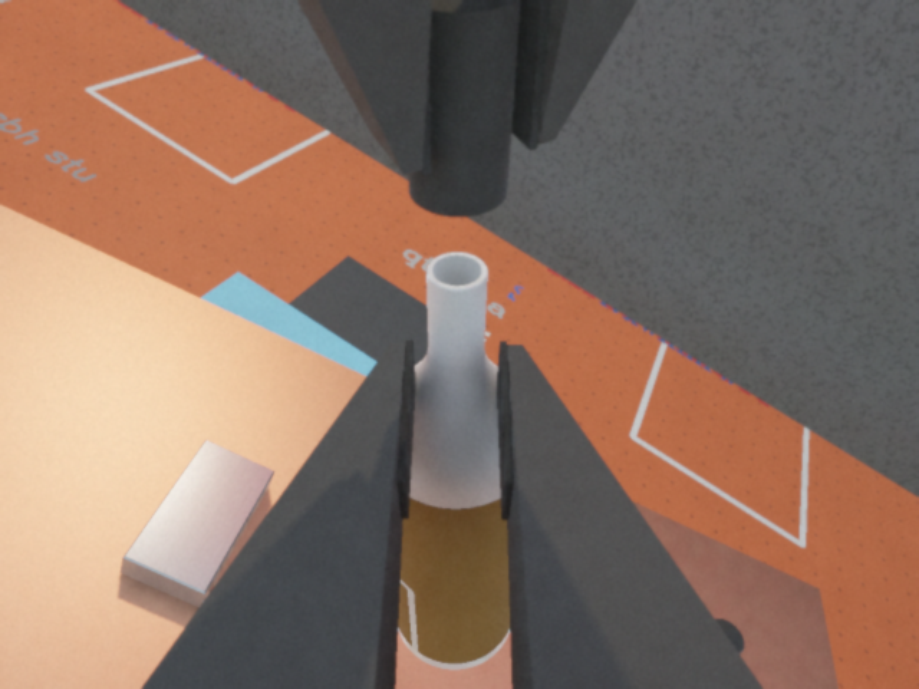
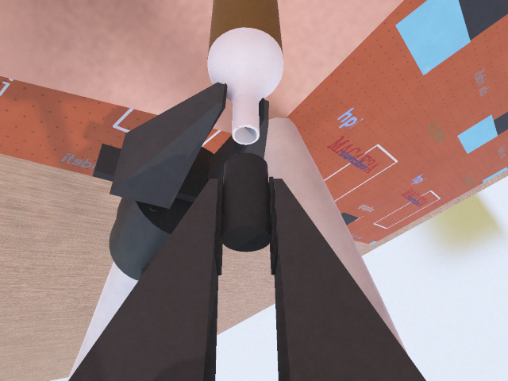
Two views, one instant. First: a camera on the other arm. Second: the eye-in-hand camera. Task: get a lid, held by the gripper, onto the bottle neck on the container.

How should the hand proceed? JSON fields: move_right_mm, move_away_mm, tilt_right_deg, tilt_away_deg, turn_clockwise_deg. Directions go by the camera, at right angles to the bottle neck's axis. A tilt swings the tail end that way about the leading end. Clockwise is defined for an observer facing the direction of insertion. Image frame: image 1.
{"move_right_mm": -0.1, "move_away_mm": 0.1, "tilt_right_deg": 0, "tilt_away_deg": 0, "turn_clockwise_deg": 0}
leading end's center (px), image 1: (458, 190)
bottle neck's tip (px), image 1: (457, 270)
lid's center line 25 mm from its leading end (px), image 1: (459, 34)
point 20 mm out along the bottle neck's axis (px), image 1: (457, 170)
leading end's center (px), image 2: (245, 167)
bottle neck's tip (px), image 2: (245, 135)
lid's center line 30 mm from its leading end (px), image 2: (246, 237)
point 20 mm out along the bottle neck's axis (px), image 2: (245, 174)
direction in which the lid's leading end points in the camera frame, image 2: [-0.01, -0.78, 0.62]
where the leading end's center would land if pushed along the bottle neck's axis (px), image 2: (245, 135)
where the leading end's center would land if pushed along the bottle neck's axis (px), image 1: (457, 270)
